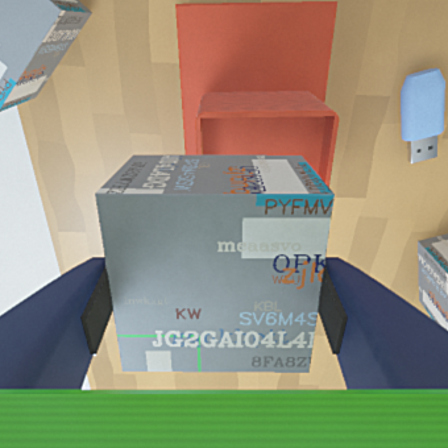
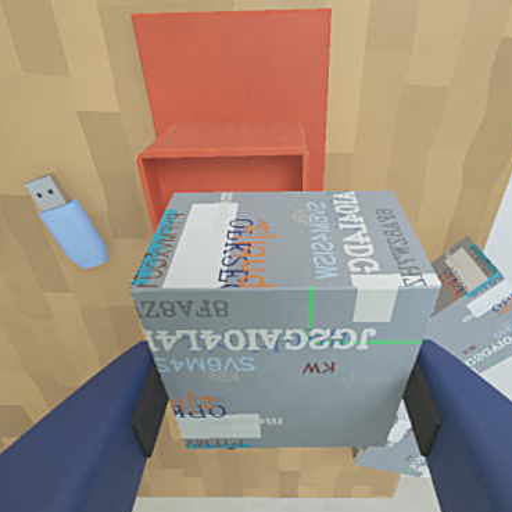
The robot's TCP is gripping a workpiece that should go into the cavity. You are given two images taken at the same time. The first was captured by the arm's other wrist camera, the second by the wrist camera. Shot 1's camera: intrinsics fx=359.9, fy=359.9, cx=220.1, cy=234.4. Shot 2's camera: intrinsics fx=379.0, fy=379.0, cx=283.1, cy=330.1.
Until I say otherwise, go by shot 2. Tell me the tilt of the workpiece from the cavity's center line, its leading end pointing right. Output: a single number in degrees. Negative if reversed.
-1
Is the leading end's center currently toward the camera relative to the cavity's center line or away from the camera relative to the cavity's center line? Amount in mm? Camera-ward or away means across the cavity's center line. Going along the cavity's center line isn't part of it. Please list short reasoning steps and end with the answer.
Shot 2: leading end at (284, 280), cavity at (230, 232)
Shot 1: leading end at (217, 230), cavity at (264, 180)
Let g be the gap along the axis, d the offset away from shot 2's camera, and s the offset to the right in shot 2
s ≈ 16.6 mm
In shot 2 it looks 7.2 mm out along the axis: 0.42 g + 0.9 d - 0.14 s = 7.2
In shot 1 it looks 10.4 mm out along the axis: 0.39 g - 0.81 d - 0.43 s = 10.4
Solving: g = 34.0 mm, d = -5.3 mm
Final answer: 5.3 mm toward
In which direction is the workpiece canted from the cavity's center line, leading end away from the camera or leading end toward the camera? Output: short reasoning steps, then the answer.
If it were straight, the workpiece would be seen about 31° from end-on
It's seen about 36° from end-on
Its back end leans 36 - 31 = 5° away from the camera, so its leading end points toward the camera
Final answer: Toward
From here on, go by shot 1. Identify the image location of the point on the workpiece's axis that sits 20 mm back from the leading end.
(216, 264)
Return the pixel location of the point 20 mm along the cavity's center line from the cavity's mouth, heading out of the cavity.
(270, 203)
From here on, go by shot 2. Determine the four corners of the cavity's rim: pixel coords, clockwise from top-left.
(141, 158), (303, 154), (301, 292), (173, 294)
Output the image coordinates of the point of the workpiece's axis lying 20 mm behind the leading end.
(284, 336)
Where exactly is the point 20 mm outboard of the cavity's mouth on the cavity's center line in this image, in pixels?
(222, 262)
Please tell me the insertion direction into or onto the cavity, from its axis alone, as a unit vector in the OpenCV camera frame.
[0.00, -0.62, 0.78]
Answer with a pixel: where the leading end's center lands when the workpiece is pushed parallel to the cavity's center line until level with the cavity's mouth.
(284, 225)
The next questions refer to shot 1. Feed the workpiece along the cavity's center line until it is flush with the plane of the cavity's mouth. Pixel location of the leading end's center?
(218, 186)
